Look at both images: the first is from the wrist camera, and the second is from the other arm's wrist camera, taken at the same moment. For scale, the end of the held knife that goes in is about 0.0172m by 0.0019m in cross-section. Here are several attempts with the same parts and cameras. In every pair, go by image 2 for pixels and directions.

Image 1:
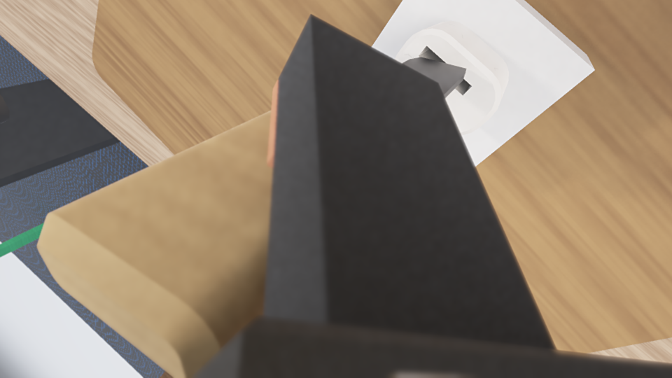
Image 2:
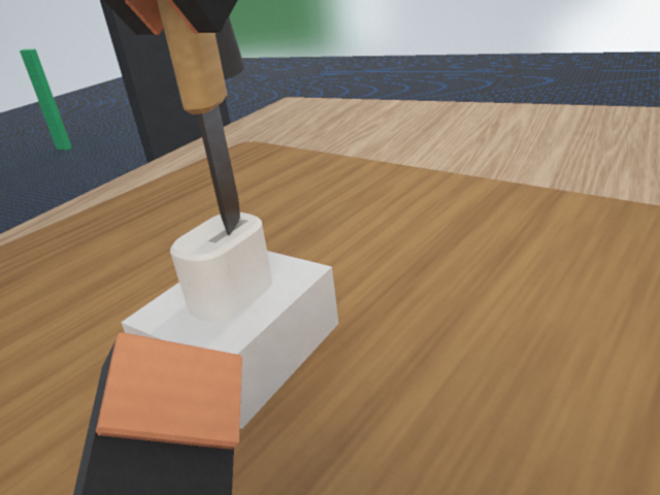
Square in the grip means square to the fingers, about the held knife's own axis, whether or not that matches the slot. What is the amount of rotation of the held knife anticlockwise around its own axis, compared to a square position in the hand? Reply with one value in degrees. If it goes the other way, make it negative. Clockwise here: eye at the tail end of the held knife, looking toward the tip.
26
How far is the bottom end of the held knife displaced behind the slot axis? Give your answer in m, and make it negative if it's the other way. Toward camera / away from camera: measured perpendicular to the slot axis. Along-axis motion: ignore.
0.0002
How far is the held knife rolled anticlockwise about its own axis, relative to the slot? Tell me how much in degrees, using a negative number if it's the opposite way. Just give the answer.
26
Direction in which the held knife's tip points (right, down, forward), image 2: [0.11, 0.88, 0.46]

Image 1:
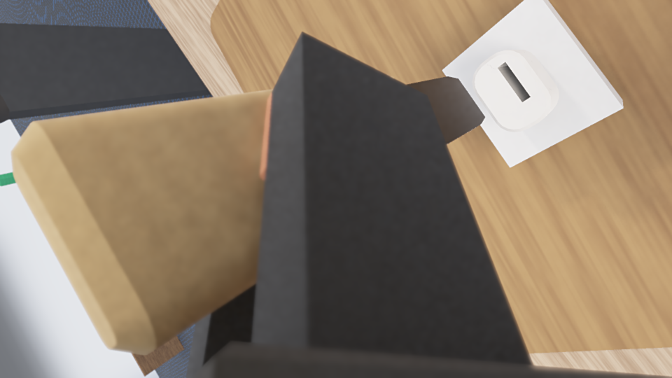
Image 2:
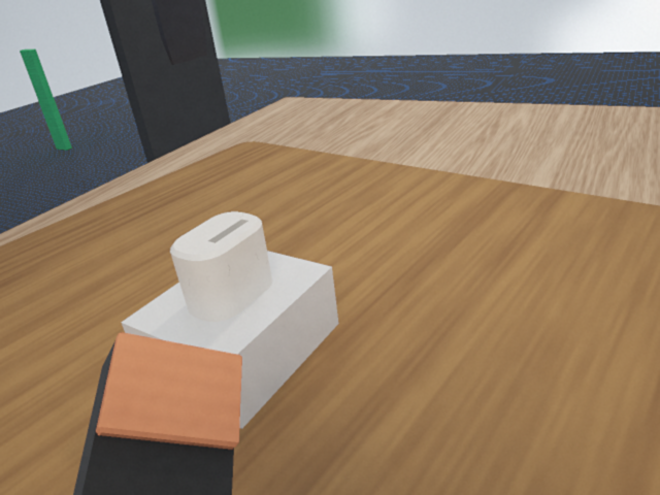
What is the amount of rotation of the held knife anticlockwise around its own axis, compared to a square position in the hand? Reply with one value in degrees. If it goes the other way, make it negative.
-9
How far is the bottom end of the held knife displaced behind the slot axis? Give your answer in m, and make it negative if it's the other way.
-0.0003
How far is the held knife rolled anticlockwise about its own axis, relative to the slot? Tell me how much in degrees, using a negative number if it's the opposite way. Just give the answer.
0
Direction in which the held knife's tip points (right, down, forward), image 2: [0.11, 0.87, 0.49]
